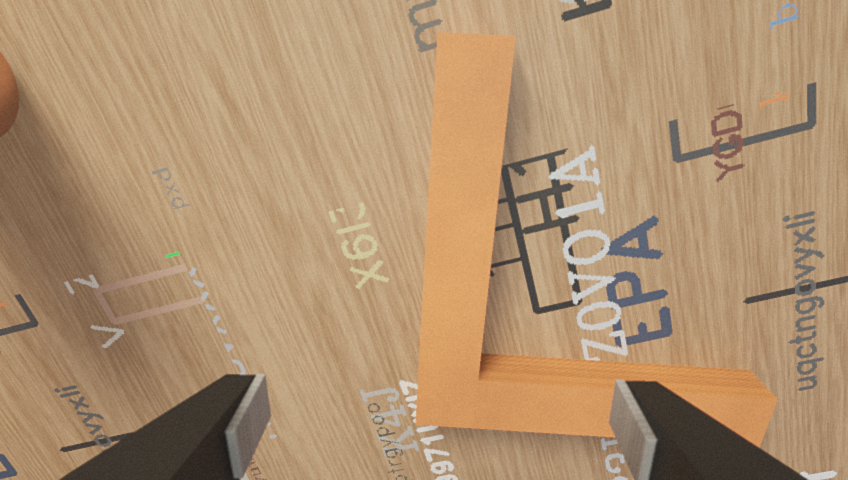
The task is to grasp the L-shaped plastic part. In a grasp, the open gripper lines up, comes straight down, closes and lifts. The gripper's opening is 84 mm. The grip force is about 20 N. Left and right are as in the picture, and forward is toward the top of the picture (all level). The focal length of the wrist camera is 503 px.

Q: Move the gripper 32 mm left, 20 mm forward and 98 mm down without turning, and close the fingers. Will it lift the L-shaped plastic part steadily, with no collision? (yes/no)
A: no

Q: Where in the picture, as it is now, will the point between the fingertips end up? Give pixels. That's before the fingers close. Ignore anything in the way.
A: [364, 203]

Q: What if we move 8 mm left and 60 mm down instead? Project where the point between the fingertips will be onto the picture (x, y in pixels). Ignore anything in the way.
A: [416, 288]

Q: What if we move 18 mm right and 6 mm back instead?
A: [512, 418]

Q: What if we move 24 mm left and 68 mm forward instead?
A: [321, 114]

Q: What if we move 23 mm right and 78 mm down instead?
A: [498, 267]

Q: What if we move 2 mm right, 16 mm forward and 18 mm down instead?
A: [448, 305]

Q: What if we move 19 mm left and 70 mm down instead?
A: [388, 275]

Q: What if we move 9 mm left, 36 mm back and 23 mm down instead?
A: [409, 441]
